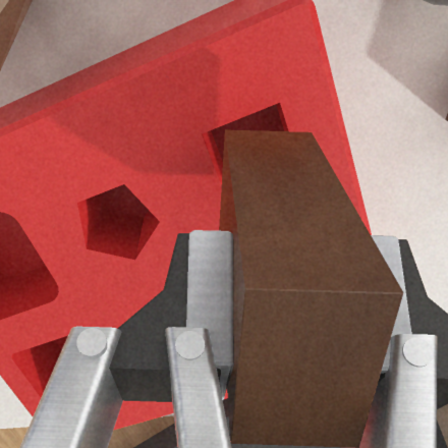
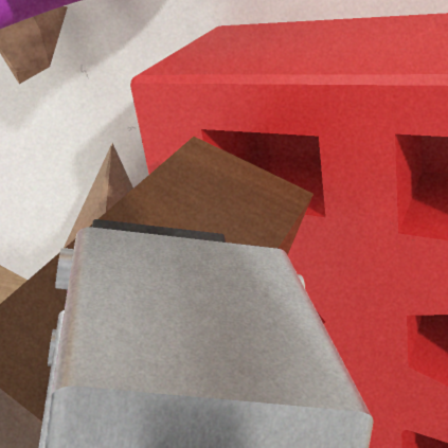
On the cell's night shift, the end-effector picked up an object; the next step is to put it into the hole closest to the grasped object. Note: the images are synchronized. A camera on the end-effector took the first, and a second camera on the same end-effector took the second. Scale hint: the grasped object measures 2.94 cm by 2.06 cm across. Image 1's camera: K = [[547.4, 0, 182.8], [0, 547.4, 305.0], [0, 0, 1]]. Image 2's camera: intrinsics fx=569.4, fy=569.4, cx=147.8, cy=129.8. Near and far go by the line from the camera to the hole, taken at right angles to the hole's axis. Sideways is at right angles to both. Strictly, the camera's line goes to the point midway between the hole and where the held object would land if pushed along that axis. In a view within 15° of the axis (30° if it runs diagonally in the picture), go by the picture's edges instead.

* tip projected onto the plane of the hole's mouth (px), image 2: [261, 172]

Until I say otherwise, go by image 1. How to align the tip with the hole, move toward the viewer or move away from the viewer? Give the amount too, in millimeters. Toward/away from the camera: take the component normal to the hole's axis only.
0.0 mm
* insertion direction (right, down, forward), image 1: [0.03, -0.56, 0.83]

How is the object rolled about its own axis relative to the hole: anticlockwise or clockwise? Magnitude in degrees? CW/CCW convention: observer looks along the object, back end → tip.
clockwise, 23°
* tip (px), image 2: [239, 198]
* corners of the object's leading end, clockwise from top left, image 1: [224, 129], [311, 131], [295, 242], [218, 240]
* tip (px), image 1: [262, 189]
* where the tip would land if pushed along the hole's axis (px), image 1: [257, 171]
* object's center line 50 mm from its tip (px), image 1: [288, 296]
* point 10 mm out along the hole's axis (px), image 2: [245, 191]
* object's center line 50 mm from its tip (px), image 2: [115, 346]
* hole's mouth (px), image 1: [258, 171]
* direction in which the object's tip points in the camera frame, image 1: [0.03, -0.56, 0.83]
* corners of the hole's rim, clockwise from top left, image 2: [201, 129], [318, 136], [325, 217], [213, 201]
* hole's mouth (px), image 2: [261, 171]
